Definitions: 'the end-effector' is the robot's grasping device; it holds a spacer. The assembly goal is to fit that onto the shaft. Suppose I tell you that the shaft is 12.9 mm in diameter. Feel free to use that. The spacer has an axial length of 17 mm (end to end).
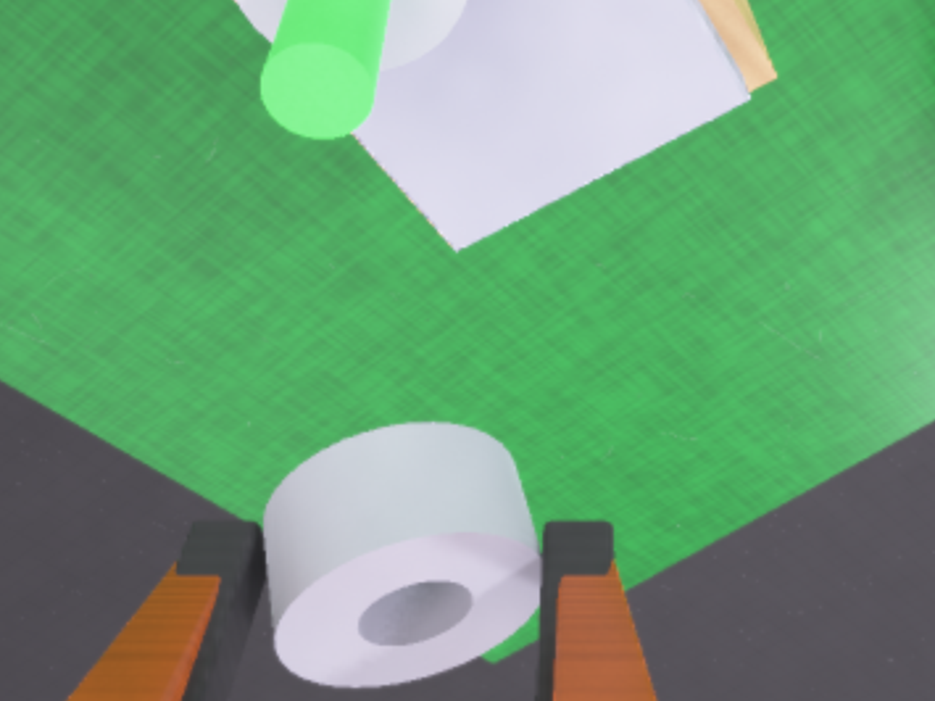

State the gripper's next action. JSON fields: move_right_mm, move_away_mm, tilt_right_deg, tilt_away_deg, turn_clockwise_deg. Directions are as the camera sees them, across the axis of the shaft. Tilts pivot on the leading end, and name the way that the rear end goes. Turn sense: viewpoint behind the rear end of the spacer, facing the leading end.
{"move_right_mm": -16.5, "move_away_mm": -53.9, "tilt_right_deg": -14, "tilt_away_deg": -3, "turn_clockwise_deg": 0}
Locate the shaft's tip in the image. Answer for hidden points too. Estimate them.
[317, 92]
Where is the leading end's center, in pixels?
[393, 502]
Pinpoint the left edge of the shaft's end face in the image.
[260, 83]
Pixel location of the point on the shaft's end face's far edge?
[312, 137]
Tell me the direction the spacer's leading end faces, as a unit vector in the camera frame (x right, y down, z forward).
[-0.30, -0.64, 0.71]
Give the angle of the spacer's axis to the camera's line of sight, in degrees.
57
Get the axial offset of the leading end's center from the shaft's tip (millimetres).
13.9
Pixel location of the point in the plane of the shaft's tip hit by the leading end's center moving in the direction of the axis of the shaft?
[400, 424]
